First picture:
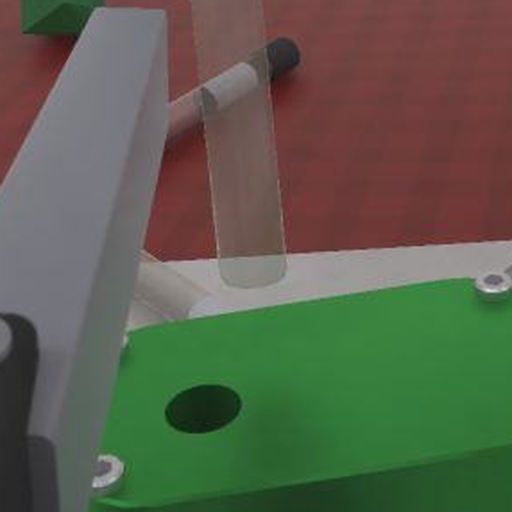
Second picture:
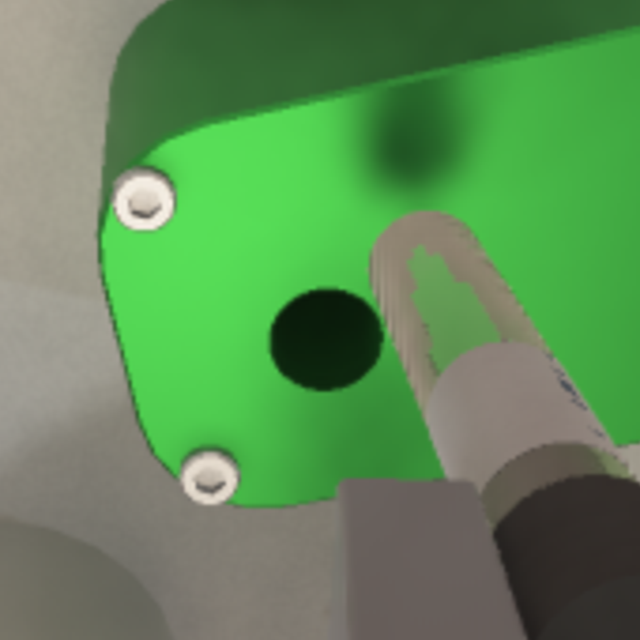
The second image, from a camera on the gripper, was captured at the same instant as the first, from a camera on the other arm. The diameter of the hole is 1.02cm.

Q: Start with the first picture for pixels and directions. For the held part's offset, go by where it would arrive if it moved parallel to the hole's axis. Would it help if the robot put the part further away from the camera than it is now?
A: No
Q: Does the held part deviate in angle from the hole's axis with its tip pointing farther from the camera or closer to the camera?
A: Closer
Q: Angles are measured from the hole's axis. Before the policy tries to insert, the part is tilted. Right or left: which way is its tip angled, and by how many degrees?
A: Left, 3 degrees
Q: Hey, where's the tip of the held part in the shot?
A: (254,277)
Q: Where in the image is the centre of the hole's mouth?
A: (203,408)
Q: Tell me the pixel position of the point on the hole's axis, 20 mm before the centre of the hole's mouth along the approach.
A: (179,275)
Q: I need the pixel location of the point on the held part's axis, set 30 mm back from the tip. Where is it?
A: (232,62)
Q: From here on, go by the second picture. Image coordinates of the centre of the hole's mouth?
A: (325,340)
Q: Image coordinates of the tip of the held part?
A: (424,264)
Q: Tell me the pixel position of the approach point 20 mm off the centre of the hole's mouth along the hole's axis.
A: (339,447)
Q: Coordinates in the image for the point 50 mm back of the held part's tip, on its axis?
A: (524,456)
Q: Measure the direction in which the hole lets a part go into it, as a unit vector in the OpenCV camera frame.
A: [0.06, -0.51, 0.86]
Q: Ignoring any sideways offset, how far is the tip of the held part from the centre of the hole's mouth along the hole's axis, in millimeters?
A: 12 mm
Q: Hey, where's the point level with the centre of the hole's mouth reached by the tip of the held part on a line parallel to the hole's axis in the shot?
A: (410,208)
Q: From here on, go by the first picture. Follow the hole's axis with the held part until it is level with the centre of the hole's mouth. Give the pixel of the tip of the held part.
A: (265,350)
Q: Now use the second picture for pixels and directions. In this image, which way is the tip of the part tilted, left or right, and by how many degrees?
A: Left, 3 degrees
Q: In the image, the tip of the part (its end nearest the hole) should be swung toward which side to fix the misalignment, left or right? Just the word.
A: right
